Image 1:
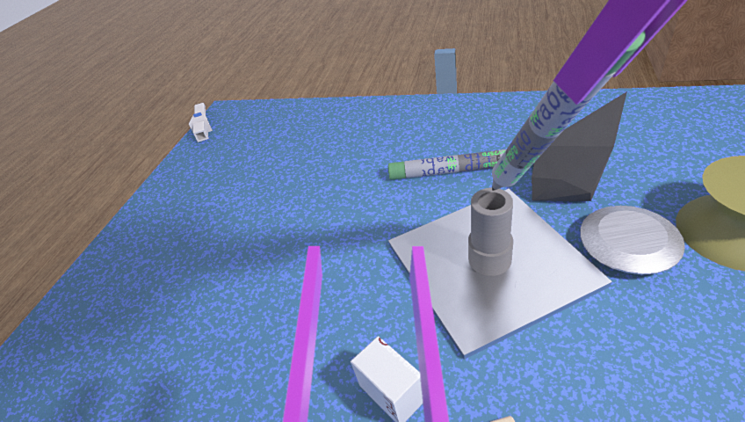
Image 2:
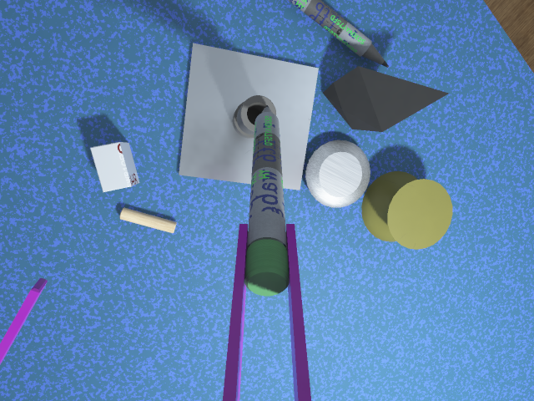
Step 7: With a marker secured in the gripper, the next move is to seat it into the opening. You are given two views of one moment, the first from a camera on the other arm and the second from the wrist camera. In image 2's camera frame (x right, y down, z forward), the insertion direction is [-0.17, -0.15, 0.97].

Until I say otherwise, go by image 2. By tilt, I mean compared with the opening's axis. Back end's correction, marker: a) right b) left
a
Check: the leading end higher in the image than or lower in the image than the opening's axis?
higher
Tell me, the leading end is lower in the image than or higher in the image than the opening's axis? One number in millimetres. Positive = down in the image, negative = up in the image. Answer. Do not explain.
-4.9
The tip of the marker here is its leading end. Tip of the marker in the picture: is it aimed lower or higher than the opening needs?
higher
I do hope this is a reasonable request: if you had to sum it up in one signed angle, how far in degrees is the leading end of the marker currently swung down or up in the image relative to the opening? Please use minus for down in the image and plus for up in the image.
+30°
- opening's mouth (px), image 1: x=491, y=200
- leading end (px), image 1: x=493, y=189
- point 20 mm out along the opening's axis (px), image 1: x=492, y=175
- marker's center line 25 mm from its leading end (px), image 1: x=504, y=175
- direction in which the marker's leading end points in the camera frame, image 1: [0.01, 0.28, 0.96]
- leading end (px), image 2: x=267, y=106
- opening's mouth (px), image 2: x=258, y=113
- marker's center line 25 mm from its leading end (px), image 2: x=267, y=122
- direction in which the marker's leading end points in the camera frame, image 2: [0.00, -0.63, 0.78]
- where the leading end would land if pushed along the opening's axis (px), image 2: x=266, y=106
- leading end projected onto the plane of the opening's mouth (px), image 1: x=492, y=193
